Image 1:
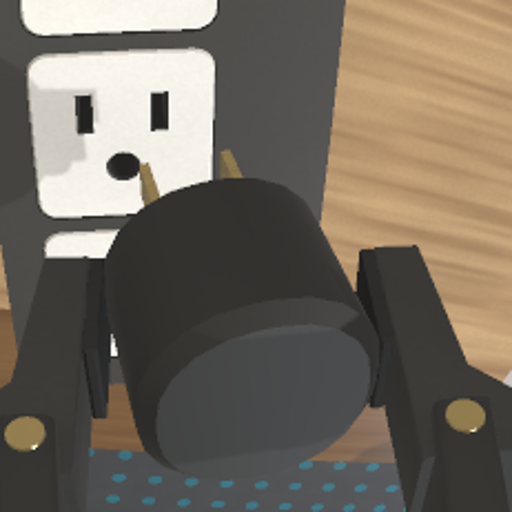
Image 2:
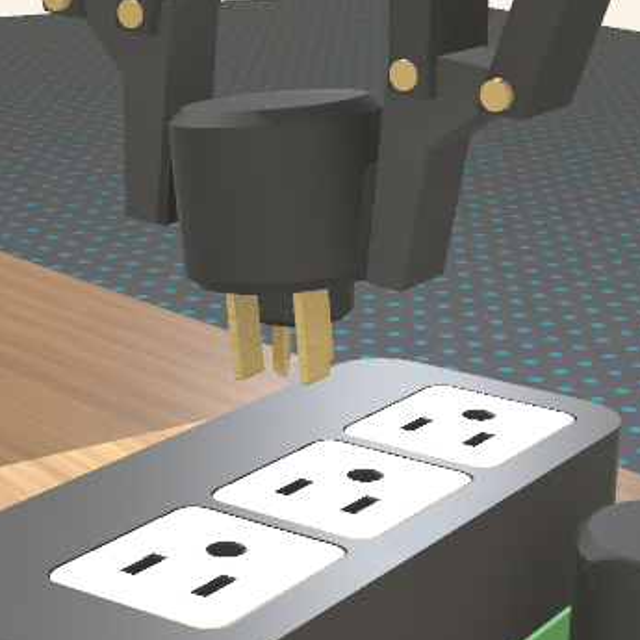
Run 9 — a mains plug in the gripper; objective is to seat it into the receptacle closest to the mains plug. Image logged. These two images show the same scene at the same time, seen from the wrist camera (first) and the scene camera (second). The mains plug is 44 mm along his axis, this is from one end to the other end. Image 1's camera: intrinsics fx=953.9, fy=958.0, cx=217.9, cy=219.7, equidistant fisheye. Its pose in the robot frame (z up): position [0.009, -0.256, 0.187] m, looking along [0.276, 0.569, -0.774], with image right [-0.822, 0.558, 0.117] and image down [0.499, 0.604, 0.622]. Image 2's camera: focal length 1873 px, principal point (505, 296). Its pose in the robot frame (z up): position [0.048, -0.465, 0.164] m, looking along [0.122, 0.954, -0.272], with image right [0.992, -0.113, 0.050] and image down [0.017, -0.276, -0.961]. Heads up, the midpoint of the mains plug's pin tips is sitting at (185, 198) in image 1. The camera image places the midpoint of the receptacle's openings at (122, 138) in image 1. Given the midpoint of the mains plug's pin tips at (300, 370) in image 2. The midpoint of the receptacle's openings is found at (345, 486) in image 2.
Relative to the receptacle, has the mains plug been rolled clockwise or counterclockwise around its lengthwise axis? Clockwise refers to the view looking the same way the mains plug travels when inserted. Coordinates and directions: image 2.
counterclockwise

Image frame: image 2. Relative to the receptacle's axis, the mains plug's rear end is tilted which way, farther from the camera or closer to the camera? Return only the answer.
farther

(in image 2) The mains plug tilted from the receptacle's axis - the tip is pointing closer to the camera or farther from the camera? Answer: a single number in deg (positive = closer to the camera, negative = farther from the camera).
5

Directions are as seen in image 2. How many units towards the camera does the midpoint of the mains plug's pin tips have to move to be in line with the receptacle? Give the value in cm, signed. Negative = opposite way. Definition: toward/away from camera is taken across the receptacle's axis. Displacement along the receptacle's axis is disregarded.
0.5

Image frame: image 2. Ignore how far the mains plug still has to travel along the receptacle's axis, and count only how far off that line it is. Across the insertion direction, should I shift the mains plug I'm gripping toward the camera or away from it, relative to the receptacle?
I should shift it toward the camera.

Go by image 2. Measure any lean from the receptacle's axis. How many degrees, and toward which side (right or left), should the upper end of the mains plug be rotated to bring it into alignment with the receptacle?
6° to the right

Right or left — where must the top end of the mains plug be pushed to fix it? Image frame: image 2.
It must be pushed to the right.
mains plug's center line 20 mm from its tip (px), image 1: (217, 282)
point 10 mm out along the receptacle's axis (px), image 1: (125, 172)
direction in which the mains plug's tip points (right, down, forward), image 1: [-0.25, -0.61, 0.75]
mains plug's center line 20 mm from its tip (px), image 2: (289, 248)
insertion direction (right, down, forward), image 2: [-0.05, 0.96, 0.27]
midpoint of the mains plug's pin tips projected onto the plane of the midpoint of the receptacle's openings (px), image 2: (297, 473)
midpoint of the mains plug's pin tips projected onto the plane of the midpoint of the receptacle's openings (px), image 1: (176, 135)
